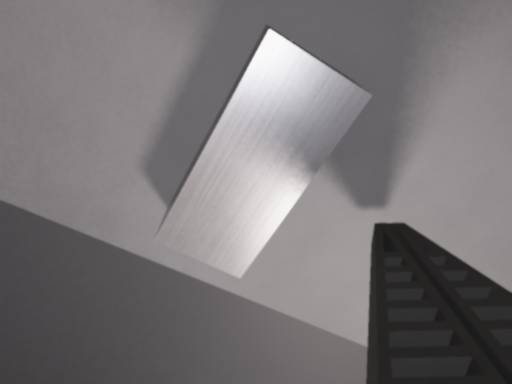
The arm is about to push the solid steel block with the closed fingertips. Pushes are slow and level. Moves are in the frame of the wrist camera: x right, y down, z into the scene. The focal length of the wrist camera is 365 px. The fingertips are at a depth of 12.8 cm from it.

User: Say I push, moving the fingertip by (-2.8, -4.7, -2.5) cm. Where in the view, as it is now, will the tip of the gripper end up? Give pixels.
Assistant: (319, 75)

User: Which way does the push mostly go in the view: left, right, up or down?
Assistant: up

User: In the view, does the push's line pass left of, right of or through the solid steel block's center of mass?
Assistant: Right of it

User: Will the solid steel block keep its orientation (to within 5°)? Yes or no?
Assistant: No
